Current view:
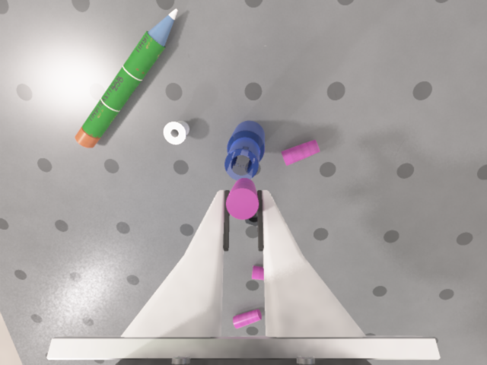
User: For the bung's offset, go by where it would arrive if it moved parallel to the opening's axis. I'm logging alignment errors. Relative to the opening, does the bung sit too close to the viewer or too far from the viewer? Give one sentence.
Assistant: It sits too far from the viewer.
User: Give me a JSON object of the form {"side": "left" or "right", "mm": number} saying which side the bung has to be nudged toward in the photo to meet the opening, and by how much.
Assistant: {"side": "left", "mm": 4}
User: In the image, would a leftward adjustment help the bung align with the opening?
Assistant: Yes
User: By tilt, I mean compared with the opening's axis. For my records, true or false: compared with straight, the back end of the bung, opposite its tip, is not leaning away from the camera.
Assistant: True
